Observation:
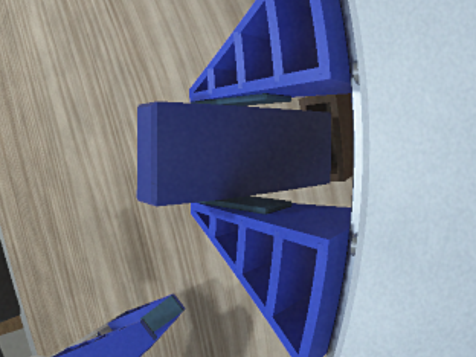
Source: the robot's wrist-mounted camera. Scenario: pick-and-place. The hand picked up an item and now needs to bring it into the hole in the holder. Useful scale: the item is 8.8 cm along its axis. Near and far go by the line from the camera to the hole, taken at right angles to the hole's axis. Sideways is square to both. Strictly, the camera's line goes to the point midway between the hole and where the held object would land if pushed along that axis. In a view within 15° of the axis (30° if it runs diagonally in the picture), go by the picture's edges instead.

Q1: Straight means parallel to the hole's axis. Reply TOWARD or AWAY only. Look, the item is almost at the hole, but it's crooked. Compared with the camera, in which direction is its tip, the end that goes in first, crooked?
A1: TOWARD

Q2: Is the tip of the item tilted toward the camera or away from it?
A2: toward

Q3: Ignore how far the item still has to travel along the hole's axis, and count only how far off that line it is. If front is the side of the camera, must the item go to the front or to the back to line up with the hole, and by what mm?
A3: To the back, 3 mm.

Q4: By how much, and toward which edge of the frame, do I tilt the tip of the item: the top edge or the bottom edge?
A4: 12° toward the top edge

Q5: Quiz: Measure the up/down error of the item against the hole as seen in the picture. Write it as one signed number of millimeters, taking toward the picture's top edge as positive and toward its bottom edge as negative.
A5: -3 mm

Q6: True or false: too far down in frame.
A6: True

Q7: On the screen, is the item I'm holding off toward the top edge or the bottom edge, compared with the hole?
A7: bottom
